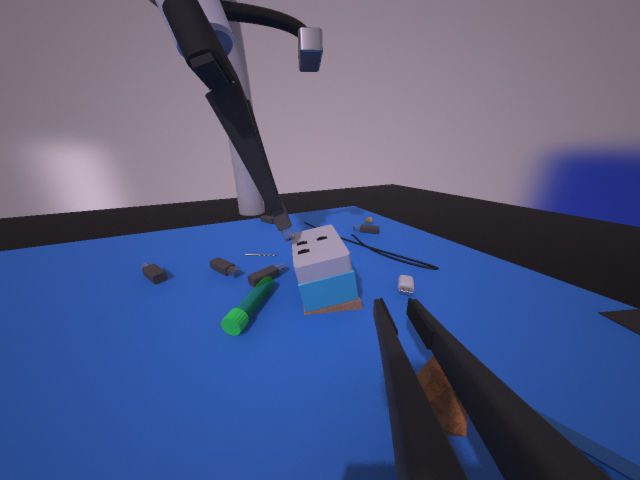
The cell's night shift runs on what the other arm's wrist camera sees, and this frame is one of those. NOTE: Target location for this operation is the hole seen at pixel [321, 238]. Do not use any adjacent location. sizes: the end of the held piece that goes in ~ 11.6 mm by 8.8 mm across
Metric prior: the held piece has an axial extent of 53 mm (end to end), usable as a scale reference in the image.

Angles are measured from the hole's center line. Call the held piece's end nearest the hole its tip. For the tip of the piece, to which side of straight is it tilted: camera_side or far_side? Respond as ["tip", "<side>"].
["tip", "camera_side"]
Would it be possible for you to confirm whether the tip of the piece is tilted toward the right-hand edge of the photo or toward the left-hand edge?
It is tilted toward the right-hand edge.
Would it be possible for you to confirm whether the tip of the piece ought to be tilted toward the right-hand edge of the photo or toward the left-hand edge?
It ought to be tilted toward the left-hand edge.
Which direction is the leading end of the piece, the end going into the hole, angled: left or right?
right
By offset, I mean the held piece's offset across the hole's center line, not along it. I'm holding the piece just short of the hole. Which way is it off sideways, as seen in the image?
Left.
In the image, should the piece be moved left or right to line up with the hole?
Right
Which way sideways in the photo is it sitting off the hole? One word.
left
